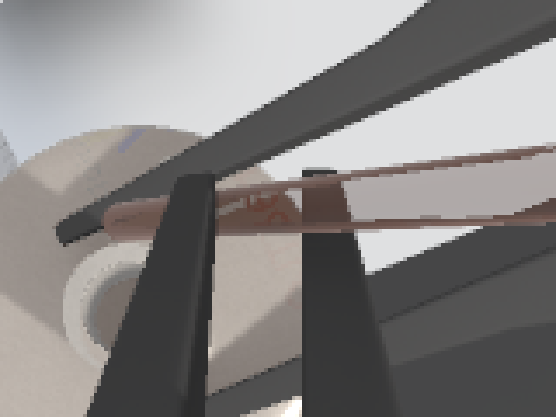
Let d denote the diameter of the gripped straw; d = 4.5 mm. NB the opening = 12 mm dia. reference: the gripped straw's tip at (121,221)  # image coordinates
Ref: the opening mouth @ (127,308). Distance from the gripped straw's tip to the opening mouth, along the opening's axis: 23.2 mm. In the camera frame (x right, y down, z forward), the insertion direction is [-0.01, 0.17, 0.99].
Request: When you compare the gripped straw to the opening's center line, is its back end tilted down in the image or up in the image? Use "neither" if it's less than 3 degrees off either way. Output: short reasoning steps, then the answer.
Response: Tip at (121,221)
50 mm back along its center line: (271,208)
If it were straight, that would be at (94,159)
The difference has a component of 45.3 px down in the image
At about 11.75 px/mm, that's 45.3 / 11.75 = 3.9 mm
Its back end leans asin(3.9 / 50) = 4° that way, so its tip points up in the image
Answer: down
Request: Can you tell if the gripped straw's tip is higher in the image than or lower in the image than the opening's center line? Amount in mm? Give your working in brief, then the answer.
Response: Tip at (121,221), opening at (127,308)
Gap along the axis ≈ 23.2 mm
Pushed straight in, it lands at (129,240)
Its miss has a component of 68.3 px up in the image
Scale that way ≈ 7.7 px/mm
Offset = 68.3 / 7.7 = 8.9 mm
Answer: 8.9 mm higher
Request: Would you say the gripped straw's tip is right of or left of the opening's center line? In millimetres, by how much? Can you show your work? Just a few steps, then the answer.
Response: Tip at (121,221), opening at (127,308)
Gap along the axis ≈ 23.2 mm
Pushed straight in, it lands at (129,240)
Its miss has a component of 1.2 px right
Scale that way ≈ 7.68 px/mm
Offset = 1.2 / 7.68 = 0.2 mm
Answer: 0.2 mm right
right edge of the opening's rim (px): (174,308)
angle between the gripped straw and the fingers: 39 degrees
